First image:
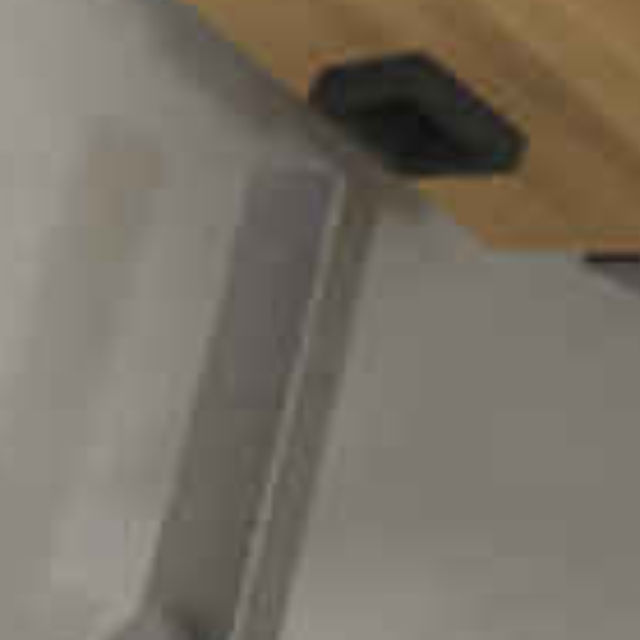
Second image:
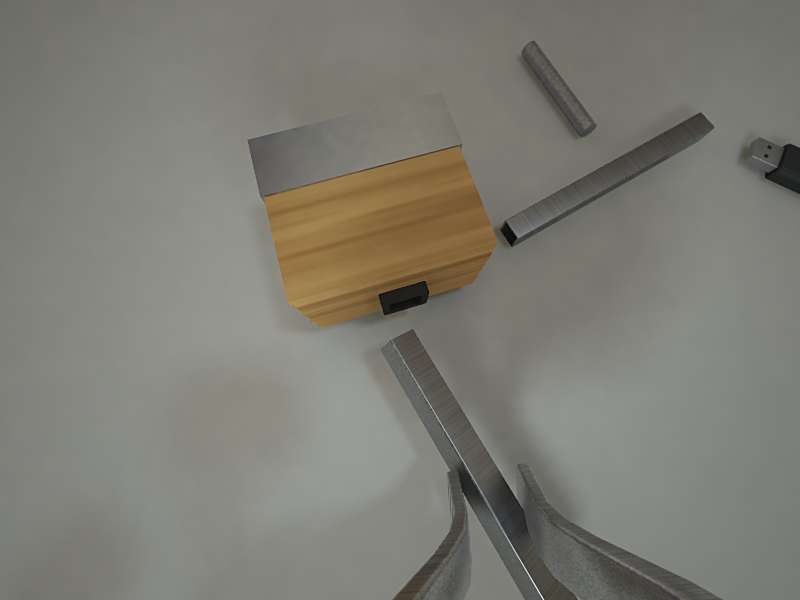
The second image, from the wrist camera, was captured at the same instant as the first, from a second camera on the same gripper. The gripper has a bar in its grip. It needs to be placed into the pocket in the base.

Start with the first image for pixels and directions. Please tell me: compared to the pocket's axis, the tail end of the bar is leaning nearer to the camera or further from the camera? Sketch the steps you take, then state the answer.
If it were straight, the bar would be seen about 68° from end-on
It's seen about 76° from end-on
Its tail end leans 76 - 68 = 8° further from the camera, so its tip points nearer to the camera
Final answer: Further
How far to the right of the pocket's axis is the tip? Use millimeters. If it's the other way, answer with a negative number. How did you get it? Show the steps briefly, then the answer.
Tip at (317, 185), pocket at (405, 134)
Gap along the axis ≈ 10.9 mm
Pushed straight in, it lands at (360, 99)
Its miss has a component of 55.9 px to the left
Scale that way ≈ 10.05 px/mm
Offset = 55.9 / 10.05 = 5.6 mm
Final answer: -5.6
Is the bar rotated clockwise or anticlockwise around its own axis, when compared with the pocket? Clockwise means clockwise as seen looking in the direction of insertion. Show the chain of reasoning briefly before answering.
Across its tip, its midline runs from (272, 179) to (365, 191)
Matched to the pocket, that would run from (286, 186) to (351, 183)
So it's rolled about 27° clockwise
Final answer: Clockwise
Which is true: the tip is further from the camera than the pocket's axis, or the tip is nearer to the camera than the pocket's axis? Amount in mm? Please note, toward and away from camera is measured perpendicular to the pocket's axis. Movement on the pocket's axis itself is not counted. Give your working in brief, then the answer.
The first image: tip at (317, 185), pocket at (405, 134)
The second image: tip at (396, 339), pocket at (405, 304)
Let g be the gap along the axis, d the offset away from the first image's camera, and s the offset to the right in the first image
s ≈ -5.6 mm
In the first image it looks 8.3 mm out along the axis: 0.91 g + 0.43 d + 0.01 s = 8.3
In the second image it looks -6.6 mm across the axis (right is positive): 0.51 d + 0.86 s = -6.6
Solving: g = 10.8 mm, d = -3.5 mm
Final answer: 3.5 mm nearer
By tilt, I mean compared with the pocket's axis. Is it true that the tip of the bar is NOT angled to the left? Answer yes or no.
no
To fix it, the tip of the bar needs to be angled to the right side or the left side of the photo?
It needs to be angled to the right side.
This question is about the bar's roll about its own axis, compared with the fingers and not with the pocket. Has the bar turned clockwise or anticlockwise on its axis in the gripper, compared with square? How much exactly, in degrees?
29 degrees clockwise
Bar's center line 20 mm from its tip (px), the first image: (271, 375)
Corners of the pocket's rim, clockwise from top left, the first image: (333, 109), (407, 99), (482, 161), (403, 166)
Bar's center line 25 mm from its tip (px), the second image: (435, 405)
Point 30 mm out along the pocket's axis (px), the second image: (432, 389)
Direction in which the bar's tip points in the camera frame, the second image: [-0.51, -0.83, 0.23]
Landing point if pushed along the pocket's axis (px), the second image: (387, 309)
